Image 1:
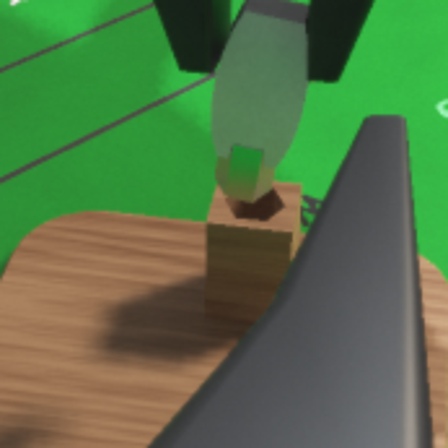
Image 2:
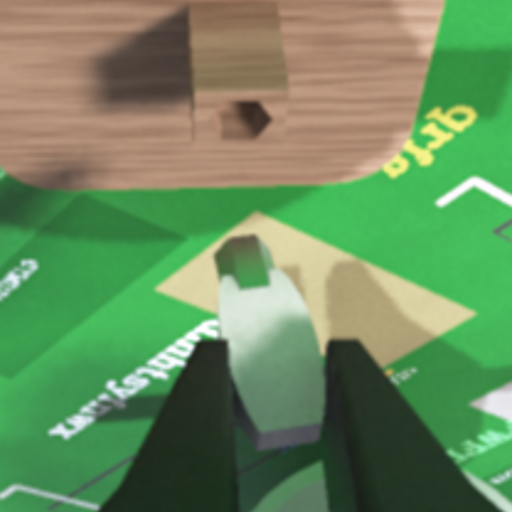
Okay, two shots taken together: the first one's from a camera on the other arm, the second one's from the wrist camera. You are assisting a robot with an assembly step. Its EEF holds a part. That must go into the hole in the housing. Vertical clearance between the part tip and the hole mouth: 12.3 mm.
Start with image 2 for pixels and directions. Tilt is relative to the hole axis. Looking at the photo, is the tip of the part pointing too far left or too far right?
It's pointing too far left.
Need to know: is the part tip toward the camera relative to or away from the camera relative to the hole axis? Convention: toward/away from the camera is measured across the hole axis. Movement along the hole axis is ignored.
Away
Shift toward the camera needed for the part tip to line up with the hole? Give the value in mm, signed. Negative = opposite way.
12.2
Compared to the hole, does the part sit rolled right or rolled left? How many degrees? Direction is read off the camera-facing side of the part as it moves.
0°
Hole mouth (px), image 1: [255, 202]
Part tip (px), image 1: [242, 184]
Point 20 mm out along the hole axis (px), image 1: [258, 86]
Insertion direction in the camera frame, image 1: [-0.04, 0.90, 0.43]
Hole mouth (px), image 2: [239, 120]
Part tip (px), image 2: [240, 249]
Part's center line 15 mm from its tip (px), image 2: [265, 344]
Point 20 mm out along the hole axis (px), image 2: [251, 242]
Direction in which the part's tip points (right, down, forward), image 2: [-0.17, -0.77, 0.62]
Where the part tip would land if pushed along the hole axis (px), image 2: [234, 179]
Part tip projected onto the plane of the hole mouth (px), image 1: [240, 258]
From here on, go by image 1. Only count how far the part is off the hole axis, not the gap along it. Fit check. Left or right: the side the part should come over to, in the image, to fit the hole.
Right
